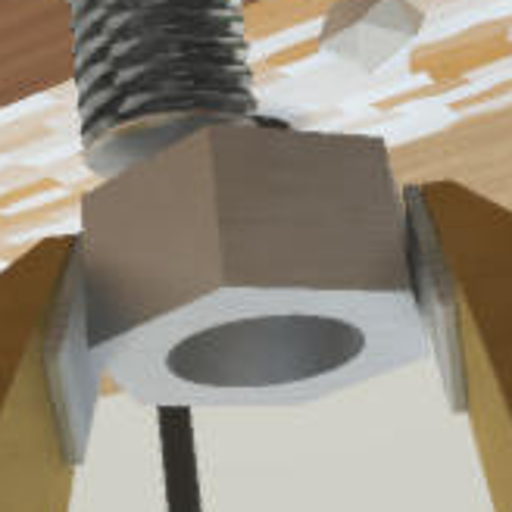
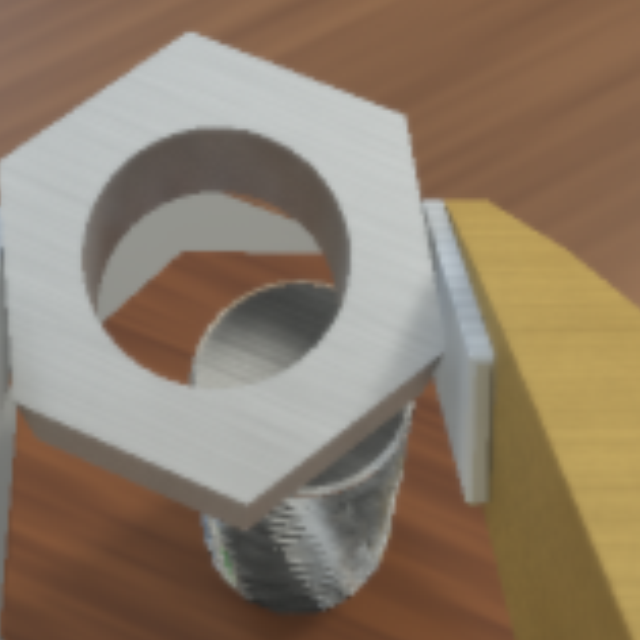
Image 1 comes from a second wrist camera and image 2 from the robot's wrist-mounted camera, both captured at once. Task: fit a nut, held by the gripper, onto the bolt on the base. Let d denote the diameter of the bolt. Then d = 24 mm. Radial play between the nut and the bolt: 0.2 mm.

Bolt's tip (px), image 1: (173, 155)
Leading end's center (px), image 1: (248, 202)
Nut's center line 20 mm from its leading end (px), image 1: (265, 350)
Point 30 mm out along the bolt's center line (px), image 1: (201, 392)
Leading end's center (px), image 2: (217, 306)
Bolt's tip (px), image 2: (302, 382)
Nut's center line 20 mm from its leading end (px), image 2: (216, 254)
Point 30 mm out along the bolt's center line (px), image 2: (307, 264)
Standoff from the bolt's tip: 6 mm
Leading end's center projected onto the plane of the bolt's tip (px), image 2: (218, 327)
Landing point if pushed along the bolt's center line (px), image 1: (242, 160)

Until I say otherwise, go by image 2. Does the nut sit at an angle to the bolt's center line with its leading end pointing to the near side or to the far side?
Far side

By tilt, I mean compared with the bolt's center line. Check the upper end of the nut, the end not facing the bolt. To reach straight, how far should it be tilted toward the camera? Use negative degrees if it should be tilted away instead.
-9°

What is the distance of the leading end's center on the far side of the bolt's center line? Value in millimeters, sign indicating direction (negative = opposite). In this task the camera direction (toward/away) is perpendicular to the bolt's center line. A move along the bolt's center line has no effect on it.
6

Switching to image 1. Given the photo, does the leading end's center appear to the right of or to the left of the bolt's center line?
Right

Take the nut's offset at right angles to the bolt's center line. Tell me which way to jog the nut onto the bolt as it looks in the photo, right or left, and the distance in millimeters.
Left, 9 millimeters
